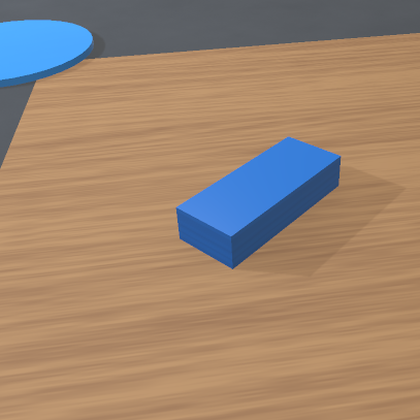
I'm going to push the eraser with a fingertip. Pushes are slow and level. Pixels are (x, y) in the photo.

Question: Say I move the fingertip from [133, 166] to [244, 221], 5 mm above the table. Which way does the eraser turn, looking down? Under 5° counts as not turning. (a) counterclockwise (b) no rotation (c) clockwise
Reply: a

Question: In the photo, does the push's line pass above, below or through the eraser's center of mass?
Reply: Below it

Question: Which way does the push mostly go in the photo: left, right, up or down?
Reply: right
